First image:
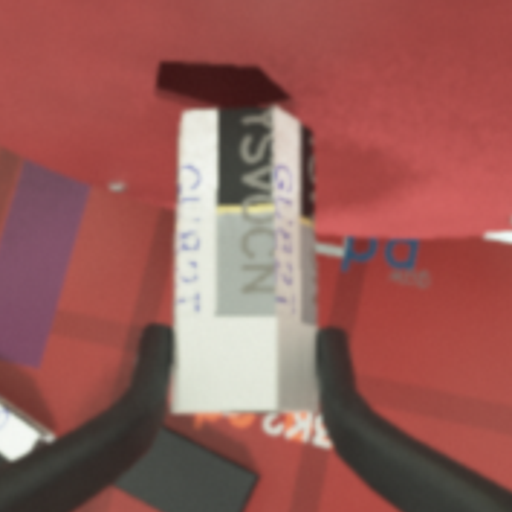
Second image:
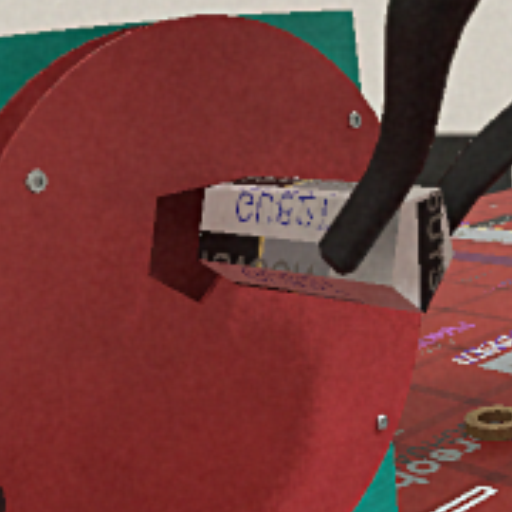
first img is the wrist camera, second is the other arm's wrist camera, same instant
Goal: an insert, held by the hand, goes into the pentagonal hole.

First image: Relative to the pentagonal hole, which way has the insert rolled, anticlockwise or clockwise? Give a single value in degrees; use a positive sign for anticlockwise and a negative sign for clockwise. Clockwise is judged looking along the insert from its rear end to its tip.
+0.8
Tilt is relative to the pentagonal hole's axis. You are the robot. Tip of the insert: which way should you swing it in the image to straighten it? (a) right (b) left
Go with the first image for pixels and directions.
a
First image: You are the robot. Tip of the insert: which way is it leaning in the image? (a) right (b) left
b
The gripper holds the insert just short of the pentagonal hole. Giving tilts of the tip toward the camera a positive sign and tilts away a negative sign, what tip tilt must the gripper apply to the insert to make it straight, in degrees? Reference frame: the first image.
-2.2°
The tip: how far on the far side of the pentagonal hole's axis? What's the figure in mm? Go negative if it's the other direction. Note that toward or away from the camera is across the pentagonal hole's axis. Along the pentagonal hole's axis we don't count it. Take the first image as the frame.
-3
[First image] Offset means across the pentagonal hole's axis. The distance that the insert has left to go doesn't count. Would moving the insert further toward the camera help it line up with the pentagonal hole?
No
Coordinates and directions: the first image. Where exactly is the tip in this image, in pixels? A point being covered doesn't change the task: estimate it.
(240, 128)
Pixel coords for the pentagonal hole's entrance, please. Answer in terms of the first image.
(221, 90)
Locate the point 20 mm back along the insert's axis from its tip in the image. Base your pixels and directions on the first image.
(240, 251)
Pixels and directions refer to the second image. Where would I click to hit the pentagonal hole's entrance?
(194, 242)
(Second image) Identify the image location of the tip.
(232, 228)
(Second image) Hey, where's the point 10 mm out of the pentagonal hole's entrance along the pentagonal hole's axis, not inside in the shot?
(226, 244)
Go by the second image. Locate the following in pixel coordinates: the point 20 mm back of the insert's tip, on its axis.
(312, 236)
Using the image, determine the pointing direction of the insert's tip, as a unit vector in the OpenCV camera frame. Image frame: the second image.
[-0.78, -0.16, 0.61]
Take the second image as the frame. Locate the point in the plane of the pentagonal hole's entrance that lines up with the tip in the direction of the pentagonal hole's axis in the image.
(210, 227)
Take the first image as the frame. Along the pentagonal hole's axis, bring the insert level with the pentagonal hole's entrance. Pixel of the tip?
(246, 87)
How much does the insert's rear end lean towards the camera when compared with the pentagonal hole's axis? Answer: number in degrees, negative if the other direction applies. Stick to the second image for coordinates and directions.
-7.7
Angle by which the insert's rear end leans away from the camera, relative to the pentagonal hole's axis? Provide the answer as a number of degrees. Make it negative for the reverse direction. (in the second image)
+7.7
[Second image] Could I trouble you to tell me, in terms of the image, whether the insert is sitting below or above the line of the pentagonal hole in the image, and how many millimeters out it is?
Above, 3 mm
